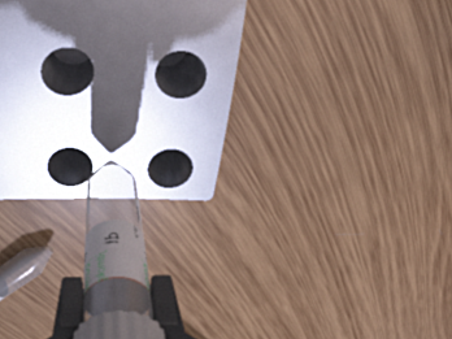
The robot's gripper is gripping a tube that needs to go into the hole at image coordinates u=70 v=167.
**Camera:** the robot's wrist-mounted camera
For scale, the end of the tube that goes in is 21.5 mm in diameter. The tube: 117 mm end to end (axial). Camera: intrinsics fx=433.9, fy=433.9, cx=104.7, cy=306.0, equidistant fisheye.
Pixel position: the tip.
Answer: [110, 164]

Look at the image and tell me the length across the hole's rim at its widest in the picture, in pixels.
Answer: 47 px

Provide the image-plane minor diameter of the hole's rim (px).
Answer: 40 px

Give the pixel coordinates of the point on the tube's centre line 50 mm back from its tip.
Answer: [114, 229]

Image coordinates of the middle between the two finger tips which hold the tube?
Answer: [116, 290]

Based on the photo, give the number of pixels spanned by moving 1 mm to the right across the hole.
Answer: 2.0

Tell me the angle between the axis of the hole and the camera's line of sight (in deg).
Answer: 30 deg

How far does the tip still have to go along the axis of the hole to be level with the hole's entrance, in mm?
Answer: 7.6 mm

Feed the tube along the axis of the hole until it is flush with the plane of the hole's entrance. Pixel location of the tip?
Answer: [110, 157]

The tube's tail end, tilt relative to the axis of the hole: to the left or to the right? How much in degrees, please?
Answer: 0 deg

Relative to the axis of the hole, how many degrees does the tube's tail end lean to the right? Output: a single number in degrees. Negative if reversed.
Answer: 0

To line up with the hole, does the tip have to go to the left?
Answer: yes

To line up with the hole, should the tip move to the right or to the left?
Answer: left

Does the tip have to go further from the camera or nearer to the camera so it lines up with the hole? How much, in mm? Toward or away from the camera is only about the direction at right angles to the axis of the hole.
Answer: further, 6.5 mm

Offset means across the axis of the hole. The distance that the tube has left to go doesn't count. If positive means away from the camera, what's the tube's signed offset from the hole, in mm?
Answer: -6.5 mm

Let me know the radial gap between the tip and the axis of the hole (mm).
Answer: 20.5 mm
